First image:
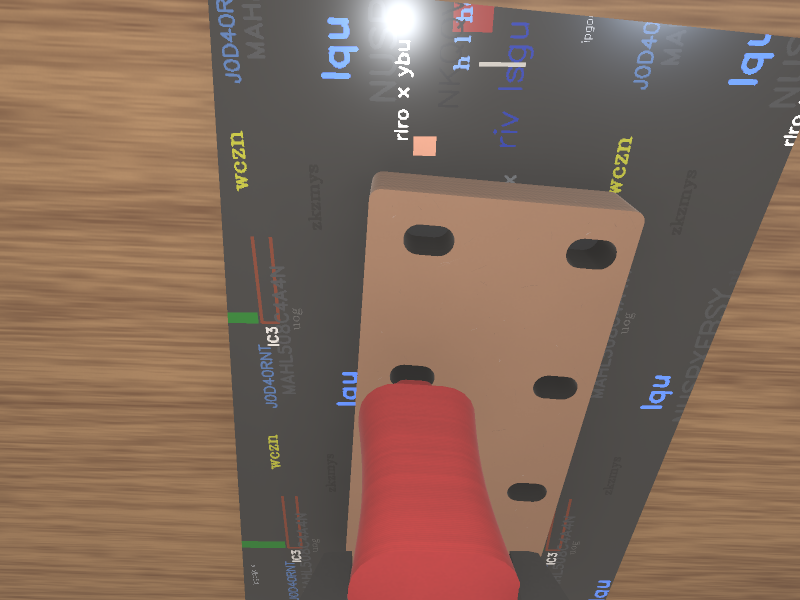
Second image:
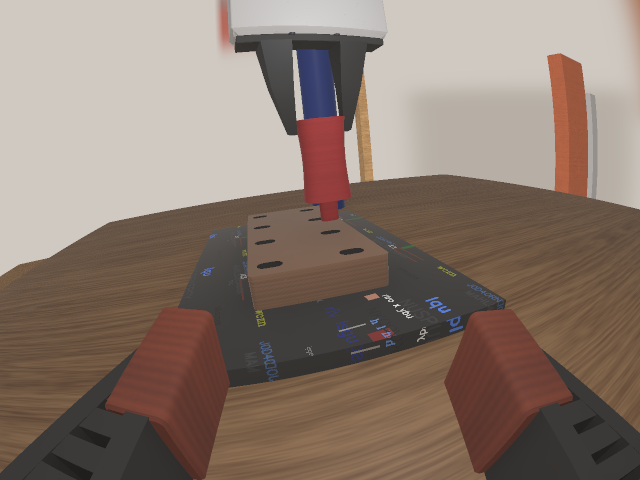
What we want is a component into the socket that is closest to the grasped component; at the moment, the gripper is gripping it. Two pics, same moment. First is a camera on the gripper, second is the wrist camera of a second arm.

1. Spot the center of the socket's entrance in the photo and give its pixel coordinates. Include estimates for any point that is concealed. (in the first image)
[412, 377]
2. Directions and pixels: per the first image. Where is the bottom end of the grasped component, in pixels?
[413, 389]
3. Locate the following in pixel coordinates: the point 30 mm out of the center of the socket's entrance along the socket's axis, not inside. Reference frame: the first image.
[414, 433]
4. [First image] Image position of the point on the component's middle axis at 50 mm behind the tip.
[424, 499]
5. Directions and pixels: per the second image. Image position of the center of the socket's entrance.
[330, 232]
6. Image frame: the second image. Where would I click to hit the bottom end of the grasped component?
[330, 219]
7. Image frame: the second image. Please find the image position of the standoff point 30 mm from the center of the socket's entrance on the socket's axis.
[327, 194]
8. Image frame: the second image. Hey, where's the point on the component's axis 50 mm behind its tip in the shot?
[323, 155]
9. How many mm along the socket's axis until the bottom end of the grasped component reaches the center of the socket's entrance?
11 mm
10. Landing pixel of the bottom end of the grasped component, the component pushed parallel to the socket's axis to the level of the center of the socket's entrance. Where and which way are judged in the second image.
[331, 232]
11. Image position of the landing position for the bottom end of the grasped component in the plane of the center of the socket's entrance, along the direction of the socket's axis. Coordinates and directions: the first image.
[412, 371]
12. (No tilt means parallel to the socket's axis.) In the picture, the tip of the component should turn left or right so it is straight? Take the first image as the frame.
right
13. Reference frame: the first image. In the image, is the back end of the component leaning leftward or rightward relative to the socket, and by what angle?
Rightward, 2°
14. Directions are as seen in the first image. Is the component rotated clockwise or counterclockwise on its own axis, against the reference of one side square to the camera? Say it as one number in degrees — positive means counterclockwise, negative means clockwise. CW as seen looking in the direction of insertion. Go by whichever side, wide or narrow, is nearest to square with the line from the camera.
-11
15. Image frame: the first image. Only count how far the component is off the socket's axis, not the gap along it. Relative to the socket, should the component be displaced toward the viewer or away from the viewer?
Away from the viewer
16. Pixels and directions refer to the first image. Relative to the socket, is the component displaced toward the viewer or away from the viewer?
Toward the viewer
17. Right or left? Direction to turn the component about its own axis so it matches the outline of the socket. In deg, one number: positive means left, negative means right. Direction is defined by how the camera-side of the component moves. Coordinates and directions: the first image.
0
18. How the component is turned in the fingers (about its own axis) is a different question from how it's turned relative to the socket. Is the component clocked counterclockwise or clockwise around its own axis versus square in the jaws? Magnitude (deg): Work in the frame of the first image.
clockwise, 5°
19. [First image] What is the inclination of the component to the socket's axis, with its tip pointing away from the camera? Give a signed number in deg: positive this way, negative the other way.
+3
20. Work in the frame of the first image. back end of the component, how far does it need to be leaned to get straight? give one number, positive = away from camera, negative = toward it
+3°
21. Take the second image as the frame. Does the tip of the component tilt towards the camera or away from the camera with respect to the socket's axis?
away
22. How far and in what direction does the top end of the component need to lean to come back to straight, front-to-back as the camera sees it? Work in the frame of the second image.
3° away from the camera
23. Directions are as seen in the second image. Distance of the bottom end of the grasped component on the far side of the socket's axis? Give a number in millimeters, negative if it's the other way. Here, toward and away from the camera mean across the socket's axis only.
-2
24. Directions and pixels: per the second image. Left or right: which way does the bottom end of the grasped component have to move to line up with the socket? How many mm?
left, 1 mm
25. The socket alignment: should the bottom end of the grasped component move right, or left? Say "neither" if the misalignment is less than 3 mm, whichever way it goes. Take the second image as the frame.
neither
